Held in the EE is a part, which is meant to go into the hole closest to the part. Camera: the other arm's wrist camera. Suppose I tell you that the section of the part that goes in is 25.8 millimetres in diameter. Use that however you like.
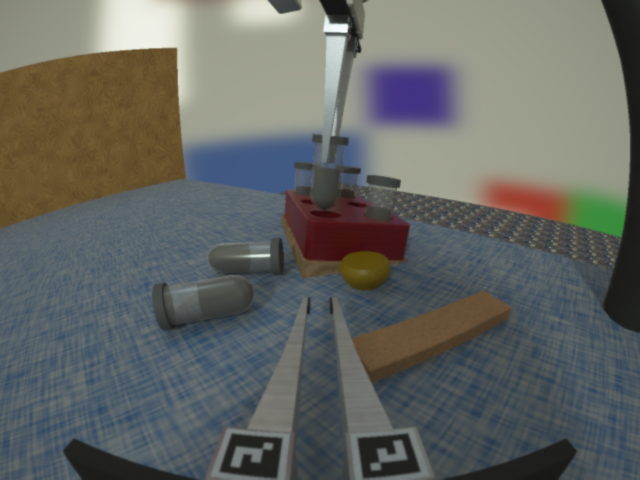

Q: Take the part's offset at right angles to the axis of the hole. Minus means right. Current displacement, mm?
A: 2.3 mm

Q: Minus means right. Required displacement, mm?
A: -2.3 mm
